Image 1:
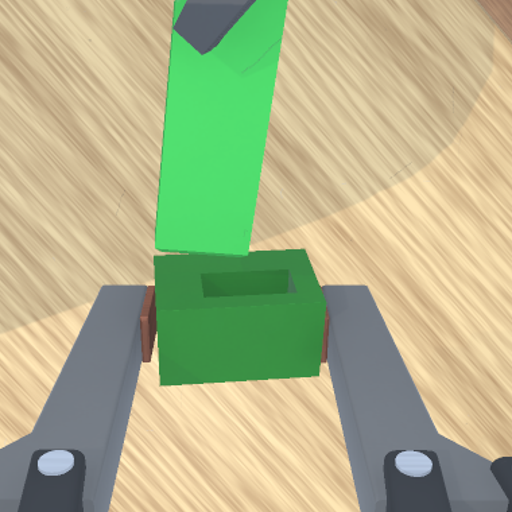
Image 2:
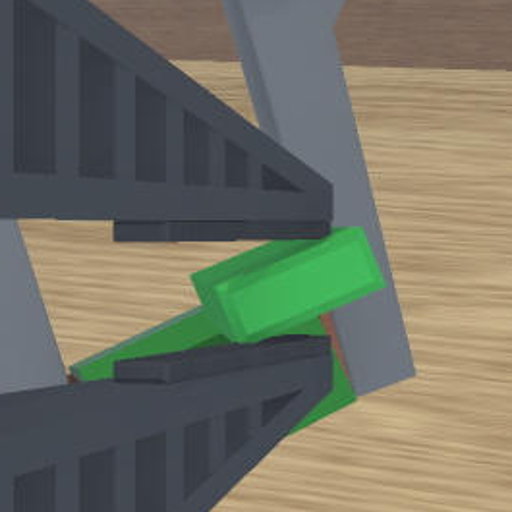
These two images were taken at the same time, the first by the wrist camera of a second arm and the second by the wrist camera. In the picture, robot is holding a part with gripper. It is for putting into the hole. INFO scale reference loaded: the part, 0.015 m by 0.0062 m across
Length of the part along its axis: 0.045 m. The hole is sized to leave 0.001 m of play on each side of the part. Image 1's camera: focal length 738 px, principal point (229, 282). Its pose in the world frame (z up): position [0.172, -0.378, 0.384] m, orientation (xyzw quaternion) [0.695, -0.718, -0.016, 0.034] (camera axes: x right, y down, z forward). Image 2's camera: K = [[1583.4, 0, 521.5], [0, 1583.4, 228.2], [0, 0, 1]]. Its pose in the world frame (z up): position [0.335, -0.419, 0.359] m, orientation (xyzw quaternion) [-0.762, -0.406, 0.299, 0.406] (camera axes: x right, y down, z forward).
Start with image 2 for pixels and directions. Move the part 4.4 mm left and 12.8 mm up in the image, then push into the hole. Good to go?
No. That move goes the wrong way. Tilt the part's rear end 5.5° right and 3.9° up in the image, pivoting on its tip. Move the part 4.4 mm left and 12.8 mm down in the image. Then slide it straight in.

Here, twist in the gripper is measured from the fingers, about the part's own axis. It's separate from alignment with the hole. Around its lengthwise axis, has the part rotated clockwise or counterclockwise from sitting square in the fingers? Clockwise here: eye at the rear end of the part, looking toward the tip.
counterclockwise
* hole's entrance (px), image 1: (247, 282)
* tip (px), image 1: (200, 248)
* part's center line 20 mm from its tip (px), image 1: (214, 131)
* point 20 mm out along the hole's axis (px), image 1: (250, 184)
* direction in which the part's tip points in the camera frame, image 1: [-0.12, 0.86, 0.50]
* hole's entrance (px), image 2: (201, 377)
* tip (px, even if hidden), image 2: (256, 274)
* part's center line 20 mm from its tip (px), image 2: (274, 279)
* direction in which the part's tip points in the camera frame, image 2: [-0.26, 0.00, 0.97]
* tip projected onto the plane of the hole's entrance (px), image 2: (236, 278)
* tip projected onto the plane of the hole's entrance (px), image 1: (200, 315)
